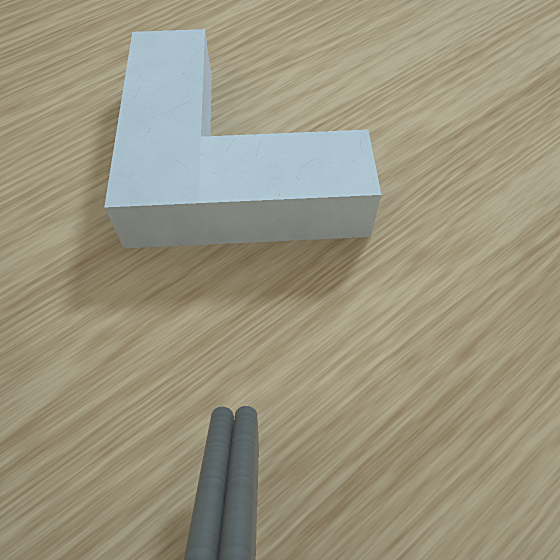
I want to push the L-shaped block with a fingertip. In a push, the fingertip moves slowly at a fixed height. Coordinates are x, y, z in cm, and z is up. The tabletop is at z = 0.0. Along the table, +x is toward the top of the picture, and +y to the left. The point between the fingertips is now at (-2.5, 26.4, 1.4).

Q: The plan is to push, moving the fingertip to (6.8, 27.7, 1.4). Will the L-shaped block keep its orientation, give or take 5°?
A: Yes
